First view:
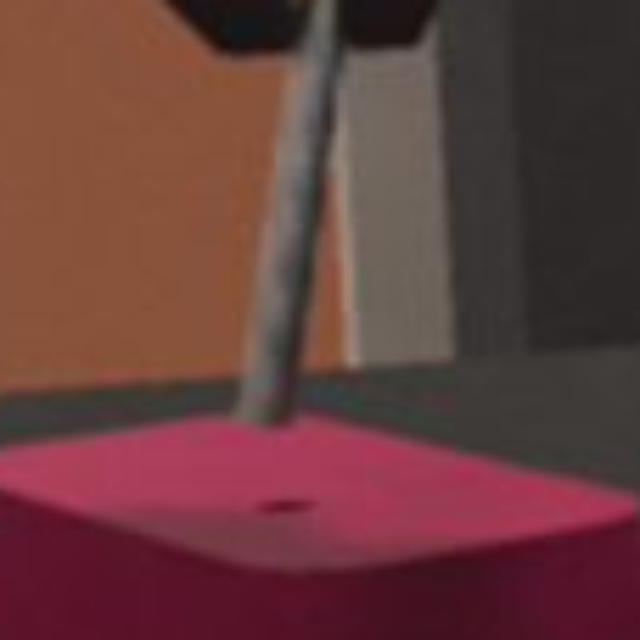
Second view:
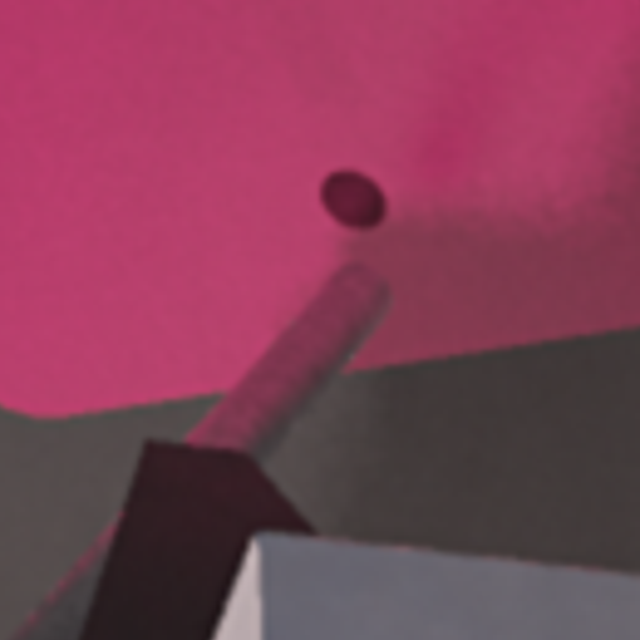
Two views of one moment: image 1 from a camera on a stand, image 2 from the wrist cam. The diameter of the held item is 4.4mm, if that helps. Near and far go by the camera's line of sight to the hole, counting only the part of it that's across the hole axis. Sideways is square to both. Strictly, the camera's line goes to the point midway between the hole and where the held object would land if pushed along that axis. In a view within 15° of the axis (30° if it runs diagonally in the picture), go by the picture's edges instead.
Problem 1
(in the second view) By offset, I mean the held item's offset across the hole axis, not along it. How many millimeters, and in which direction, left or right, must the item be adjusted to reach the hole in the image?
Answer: 4 mm, left

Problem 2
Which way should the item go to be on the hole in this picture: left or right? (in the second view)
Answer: left

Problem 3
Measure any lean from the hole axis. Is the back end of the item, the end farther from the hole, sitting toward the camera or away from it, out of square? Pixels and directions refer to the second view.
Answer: Toward the camera

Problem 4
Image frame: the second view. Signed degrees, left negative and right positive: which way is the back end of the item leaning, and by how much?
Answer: -5°
